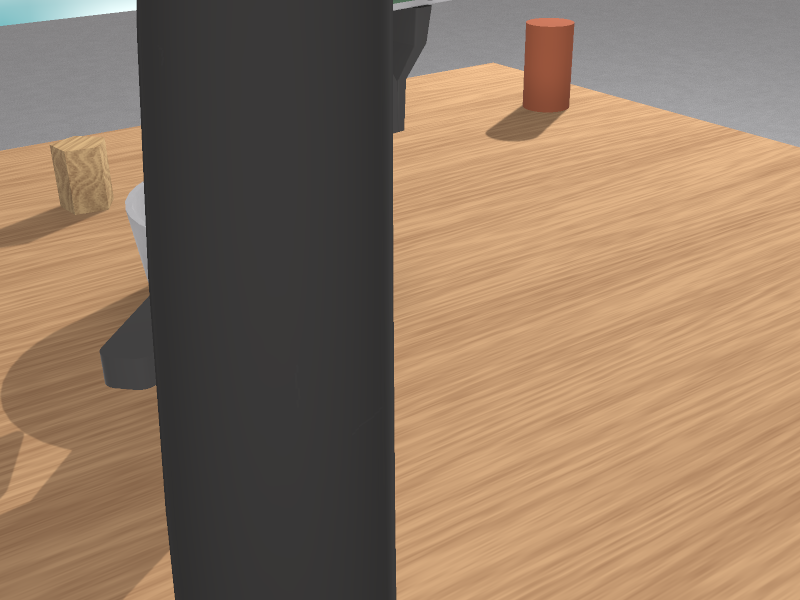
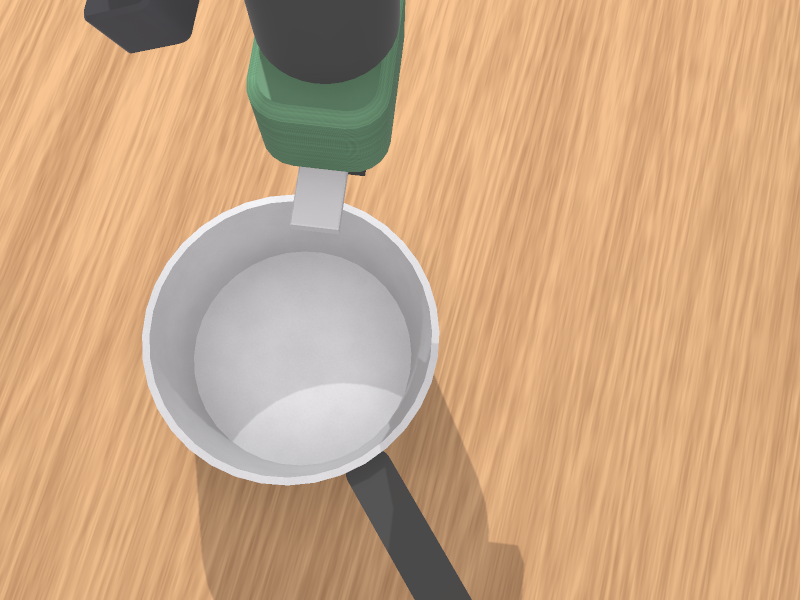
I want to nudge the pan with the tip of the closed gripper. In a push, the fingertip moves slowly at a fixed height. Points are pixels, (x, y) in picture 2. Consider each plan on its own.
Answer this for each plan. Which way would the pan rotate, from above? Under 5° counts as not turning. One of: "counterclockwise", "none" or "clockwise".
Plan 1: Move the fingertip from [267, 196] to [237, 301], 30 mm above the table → counterclockwise
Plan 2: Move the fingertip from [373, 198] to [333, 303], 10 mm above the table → none
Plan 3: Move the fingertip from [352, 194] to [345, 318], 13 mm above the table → clockwise
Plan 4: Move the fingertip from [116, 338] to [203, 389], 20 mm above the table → counterclockwise
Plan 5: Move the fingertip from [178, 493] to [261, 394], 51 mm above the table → none
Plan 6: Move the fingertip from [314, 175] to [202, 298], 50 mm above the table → counterclockwise
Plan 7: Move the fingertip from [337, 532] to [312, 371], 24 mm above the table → none
